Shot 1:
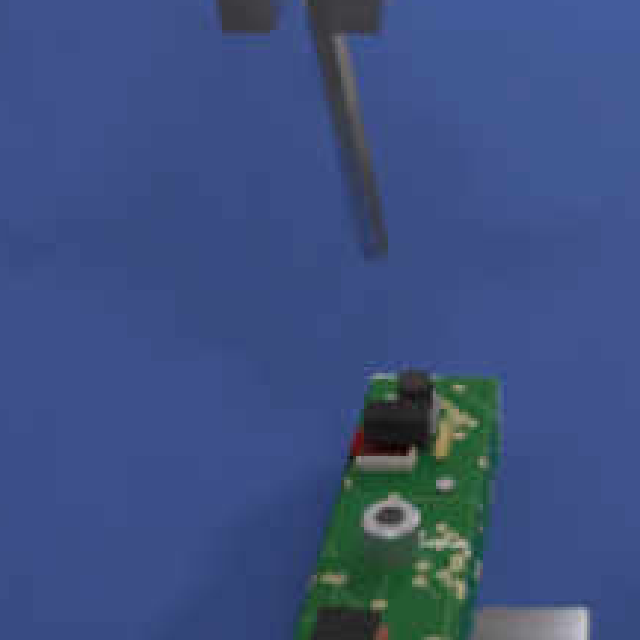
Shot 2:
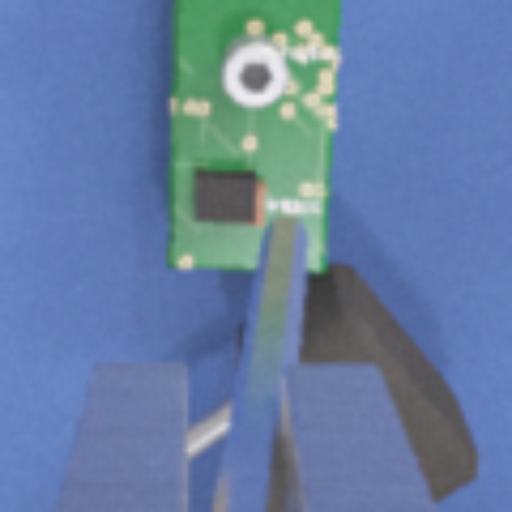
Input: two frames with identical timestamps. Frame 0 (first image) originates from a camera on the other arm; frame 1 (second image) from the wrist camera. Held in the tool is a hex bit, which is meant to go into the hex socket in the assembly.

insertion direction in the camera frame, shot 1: [-0.01, 0.90, 0.44]
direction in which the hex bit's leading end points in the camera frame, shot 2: [0.15, -0.23, 0.96]
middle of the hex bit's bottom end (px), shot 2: (286,233)
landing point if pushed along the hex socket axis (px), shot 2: (259,86)
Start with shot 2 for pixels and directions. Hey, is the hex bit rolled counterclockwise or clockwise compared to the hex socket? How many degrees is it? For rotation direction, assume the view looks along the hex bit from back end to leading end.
Hard to tell from this view: somewhere between 13° clockwise and 18° counterclockwise. A closer look or another angle would help.
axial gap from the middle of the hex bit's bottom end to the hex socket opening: 46.2 mm
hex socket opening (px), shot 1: (390,516)
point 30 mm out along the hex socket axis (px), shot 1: (378,349)
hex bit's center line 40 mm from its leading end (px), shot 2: (251,492)
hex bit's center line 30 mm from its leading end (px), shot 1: (329,47)
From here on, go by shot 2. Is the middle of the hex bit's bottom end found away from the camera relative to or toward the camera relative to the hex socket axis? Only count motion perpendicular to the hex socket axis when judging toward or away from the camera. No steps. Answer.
away
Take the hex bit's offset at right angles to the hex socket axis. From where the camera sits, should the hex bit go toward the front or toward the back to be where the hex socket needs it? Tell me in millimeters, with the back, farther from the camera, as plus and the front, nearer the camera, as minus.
-1.3 mm
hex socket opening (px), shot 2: (255,77)
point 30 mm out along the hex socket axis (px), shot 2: (270,159)
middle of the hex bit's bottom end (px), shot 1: (374,253)
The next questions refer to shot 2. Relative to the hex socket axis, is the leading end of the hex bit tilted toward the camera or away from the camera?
away
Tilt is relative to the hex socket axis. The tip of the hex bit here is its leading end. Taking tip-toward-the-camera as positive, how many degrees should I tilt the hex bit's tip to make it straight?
2 degrees
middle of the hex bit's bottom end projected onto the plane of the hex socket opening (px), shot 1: (392,521)
